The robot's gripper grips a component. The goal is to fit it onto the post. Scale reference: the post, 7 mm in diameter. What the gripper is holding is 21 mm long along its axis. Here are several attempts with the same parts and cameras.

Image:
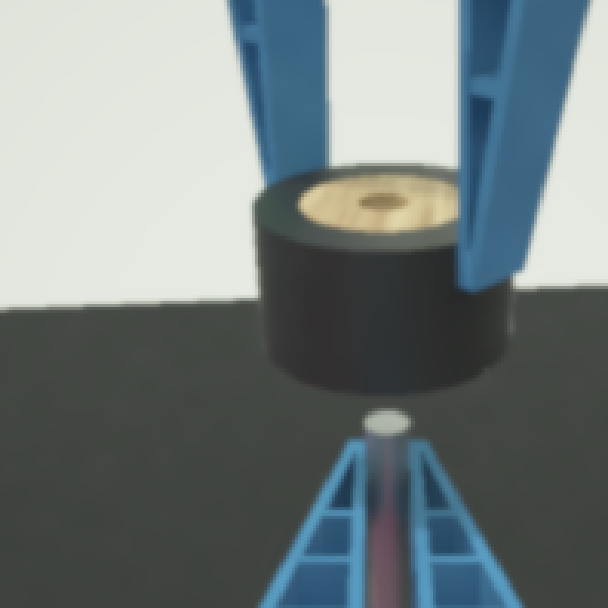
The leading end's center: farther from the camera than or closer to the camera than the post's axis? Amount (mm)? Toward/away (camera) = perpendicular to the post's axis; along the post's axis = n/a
0 mm
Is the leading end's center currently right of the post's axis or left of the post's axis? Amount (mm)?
0 mm
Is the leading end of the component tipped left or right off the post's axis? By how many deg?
0°
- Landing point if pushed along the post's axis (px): [387, 422]

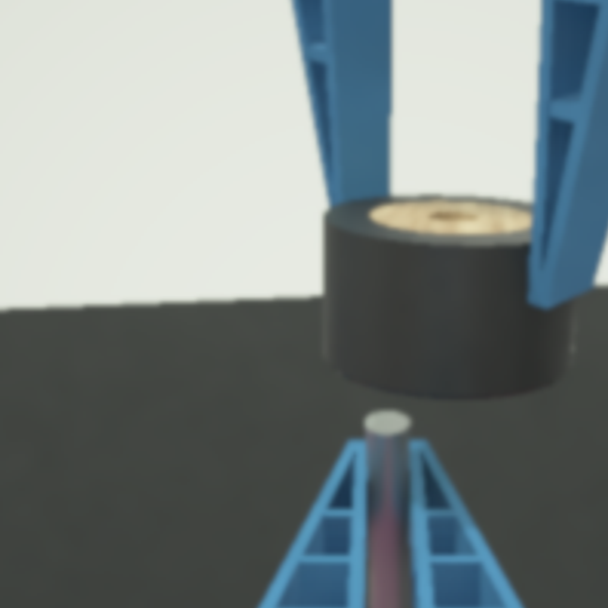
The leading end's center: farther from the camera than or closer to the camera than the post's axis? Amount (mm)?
1 mm closer
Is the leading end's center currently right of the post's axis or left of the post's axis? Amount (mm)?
9 mm right
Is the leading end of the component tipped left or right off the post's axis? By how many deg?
2° left
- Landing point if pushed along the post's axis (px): [445, 425]

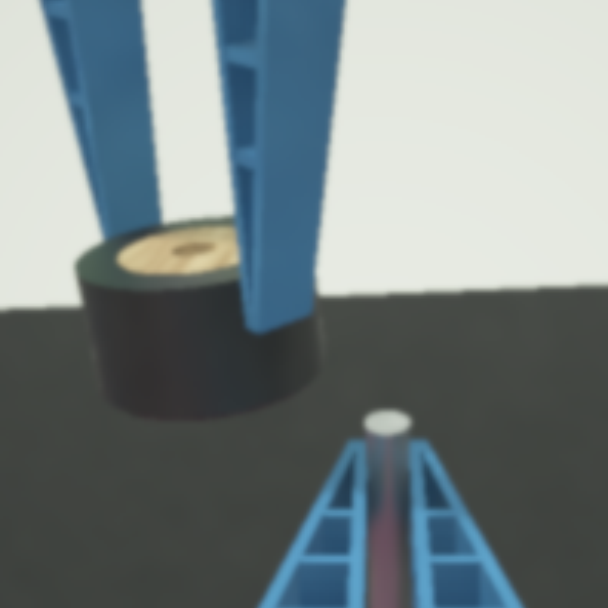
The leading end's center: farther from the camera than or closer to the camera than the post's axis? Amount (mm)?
15 mm farther
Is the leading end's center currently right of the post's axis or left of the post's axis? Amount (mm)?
27 mm left
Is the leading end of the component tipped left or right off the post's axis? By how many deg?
3° right
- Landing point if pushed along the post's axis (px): [215, 387]

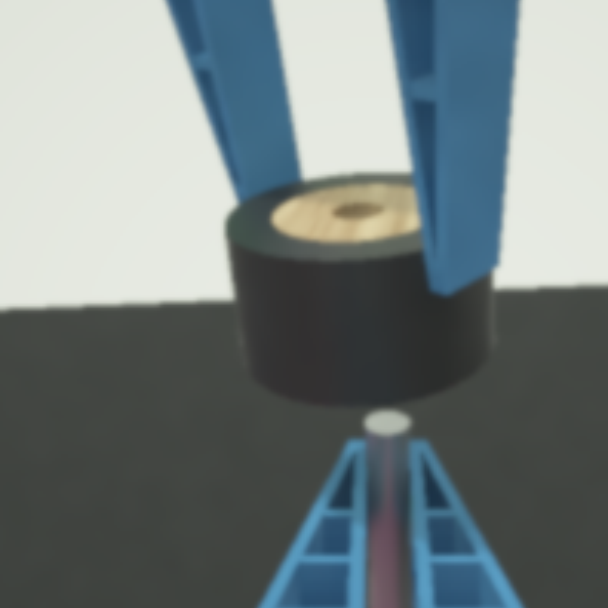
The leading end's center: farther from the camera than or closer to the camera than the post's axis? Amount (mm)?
2 mm closer
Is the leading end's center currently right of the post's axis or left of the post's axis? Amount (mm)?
3 mm left
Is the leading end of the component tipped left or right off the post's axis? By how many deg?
3° right
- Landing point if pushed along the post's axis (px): [370, 430]

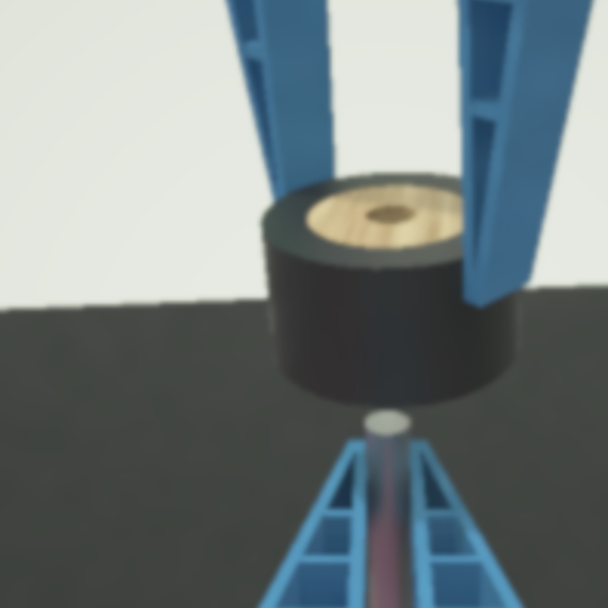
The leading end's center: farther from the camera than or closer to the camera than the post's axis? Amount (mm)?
1 mm farther
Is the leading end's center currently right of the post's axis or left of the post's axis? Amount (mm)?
1 mm right
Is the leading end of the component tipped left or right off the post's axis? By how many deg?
1° right
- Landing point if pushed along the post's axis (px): [396, 418]
